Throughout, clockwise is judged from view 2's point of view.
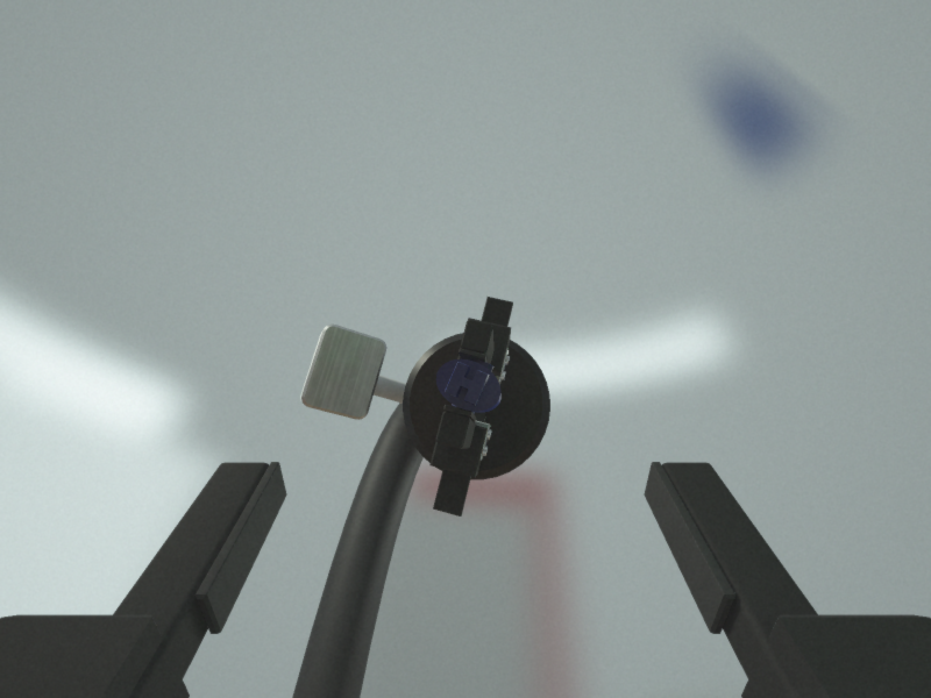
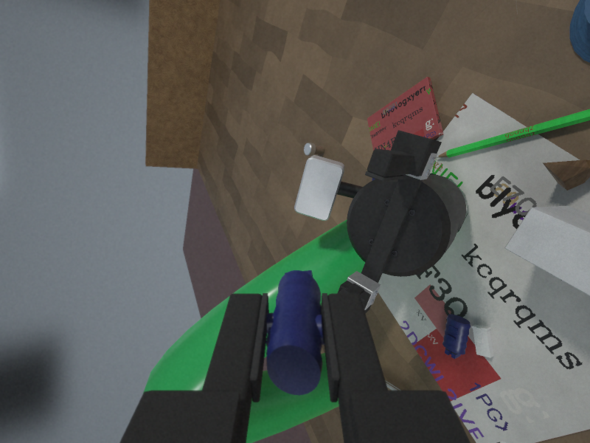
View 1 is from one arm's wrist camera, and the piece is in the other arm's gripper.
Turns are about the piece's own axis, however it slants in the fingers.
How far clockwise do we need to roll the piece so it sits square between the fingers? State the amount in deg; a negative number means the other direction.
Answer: 9.7
